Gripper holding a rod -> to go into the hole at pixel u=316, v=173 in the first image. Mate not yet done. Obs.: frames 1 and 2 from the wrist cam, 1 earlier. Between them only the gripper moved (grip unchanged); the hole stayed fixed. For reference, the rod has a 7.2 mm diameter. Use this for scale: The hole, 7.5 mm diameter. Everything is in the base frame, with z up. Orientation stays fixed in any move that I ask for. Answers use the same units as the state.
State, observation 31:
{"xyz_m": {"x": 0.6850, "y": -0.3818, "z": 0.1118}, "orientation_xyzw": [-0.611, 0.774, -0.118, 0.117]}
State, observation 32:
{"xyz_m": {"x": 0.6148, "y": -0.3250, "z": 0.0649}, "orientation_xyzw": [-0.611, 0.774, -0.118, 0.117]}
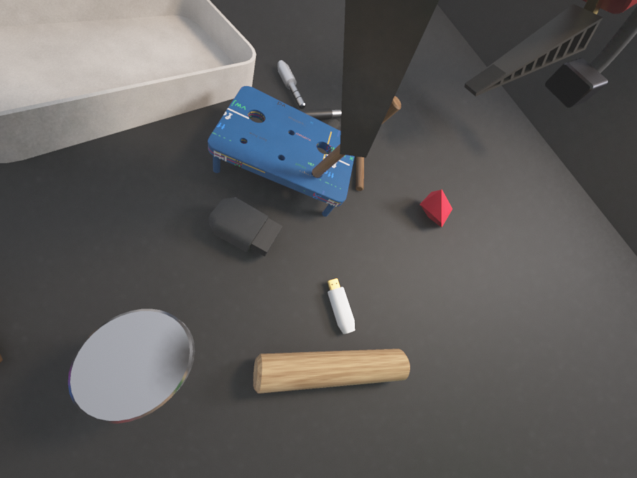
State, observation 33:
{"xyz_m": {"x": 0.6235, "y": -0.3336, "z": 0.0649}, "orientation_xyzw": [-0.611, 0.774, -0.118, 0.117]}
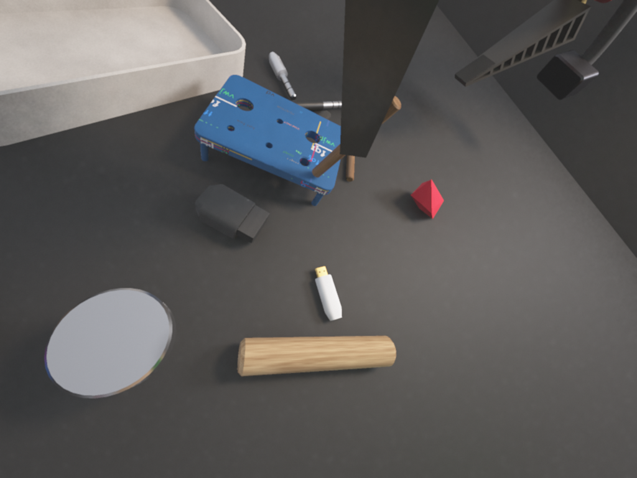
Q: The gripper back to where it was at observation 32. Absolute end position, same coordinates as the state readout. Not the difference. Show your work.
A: Now at {"x": 0.6235, "y": -0.3336, "z": 0.0649}
Move by {"x": -0.0087, "y": 0.0086, "z": 0.0000}
x: 0.6235 - 0.0087 = 0.6148
y: -0.3336 + 0.0086 = -0.3250
z: 0.0649 + 0.0000 = 0.0649
Final answer: {"x": 0.6148, "y": -0.3250, "z": 0.0649}
